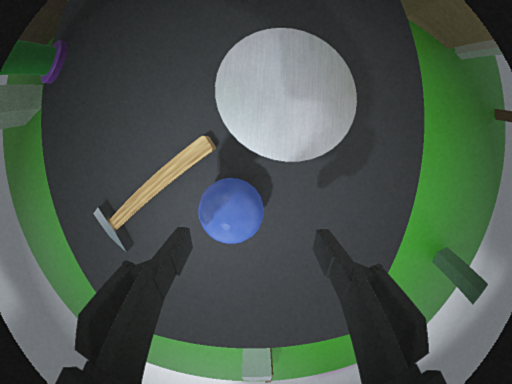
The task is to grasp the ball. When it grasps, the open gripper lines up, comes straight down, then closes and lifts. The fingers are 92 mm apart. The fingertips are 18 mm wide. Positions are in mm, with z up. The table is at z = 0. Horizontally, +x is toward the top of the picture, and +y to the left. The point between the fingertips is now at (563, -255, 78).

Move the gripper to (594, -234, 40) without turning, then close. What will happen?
It slips out as the fingers close.
